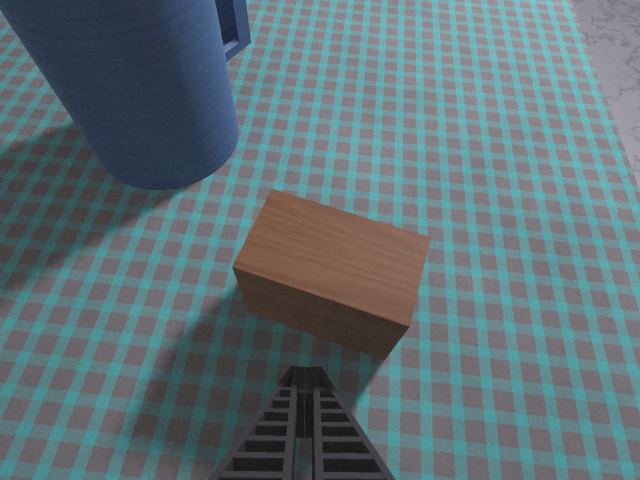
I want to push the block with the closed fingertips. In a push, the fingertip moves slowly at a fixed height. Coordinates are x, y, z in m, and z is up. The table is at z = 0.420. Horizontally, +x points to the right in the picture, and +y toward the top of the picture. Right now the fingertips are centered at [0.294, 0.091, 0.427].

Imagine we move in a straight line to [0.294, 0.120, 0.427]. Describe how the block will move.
It slides, and turns clockwise by about 10° (seen from above).
